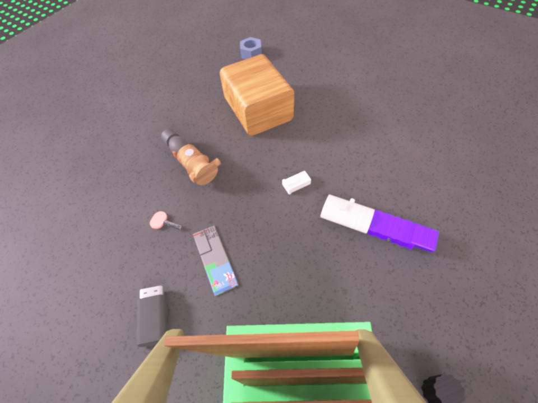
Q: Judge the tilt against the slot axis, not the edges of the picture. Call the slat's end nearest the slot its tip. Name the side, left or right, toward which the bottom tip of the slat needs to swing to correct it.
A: left
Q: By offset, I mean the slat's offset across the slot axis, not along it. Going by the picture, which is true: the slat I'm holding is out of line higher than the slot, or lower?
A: higher
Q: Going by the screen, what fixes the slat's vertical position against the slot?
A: Bring it lower
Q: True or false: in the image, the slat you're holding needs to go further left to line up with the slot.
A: False
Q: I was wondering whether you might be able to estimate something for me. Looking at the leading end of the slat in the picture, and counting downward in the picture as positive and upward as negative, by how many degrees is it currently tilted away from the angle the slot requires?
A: -4°
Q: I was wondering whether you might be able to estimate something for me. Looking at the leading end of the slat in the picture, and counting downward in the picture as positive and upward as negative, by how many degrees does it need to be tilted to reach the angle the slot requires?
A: +4°
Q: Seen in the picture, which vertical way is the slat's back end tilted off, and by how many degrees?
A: Down, 4°
